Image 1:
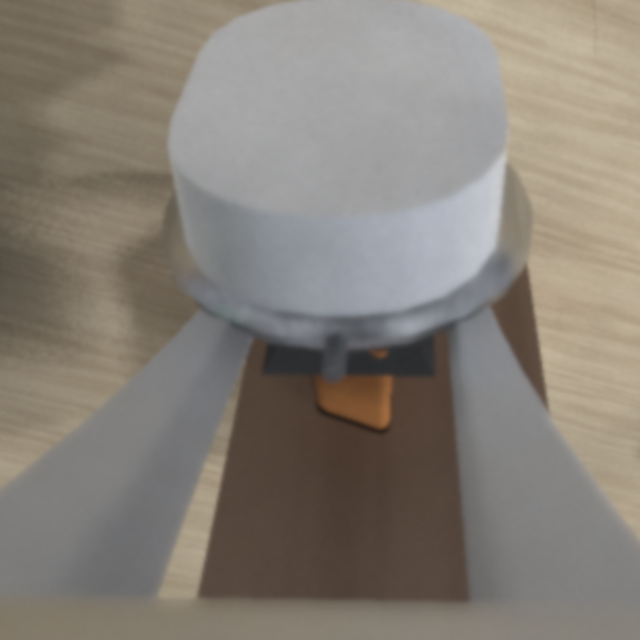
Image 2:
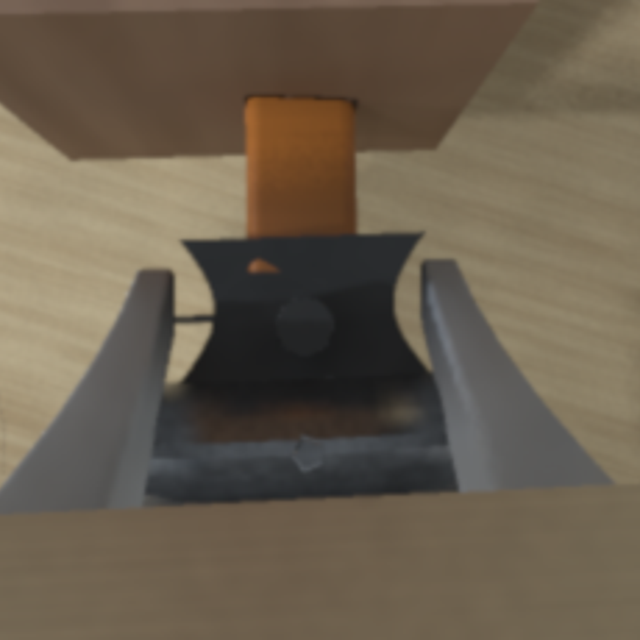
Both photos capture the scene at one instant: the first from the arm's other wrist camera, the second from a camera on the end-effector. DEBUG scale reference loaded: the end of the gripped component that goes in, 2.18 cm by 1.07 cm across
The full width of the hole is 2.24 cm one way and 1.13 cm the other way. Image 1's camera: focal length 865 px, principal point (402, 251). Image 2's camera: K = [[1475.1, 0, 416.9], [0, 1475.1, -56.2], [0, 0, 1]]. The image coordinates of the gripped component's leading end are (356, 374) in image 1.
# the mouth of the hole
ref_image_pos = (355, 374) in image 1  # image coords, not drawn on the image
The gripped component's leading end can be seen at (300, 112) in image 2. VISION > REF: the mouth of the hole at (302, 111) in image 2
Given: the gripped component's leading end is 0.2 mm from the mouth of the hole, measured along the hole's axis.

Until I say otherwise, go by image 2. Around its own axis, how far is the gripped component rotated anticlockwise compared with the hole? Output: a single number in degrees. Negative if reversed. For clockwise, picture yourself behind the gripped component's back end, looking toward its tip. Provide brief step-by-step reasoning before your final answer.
Across its tip, its midline runs from (251, 113) to (349, 111)
Matched to the hole, that would run from (251, 113) to (349, 111)
So it's rolled about 0°
Answer: 0
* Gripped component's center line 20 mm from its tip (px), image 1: (352, 276)
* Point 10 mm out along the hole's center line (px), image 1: (353, 328)
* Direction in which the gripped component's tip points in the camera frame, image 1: [-0.01, 0.77, 0.64]
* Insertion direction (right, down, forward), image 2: [-0.04, -0.96, 0.26]
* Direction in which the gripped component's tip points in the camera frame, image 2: [-0.04, -0.97, 0.26]
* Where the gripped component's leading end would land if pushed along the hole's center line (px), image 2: (300, 111)
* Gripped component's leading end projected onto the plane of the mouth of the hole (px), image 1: (356, 374)
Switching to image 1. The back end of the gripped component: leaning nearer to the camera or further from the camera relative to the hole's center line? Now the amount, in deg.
0 degrees
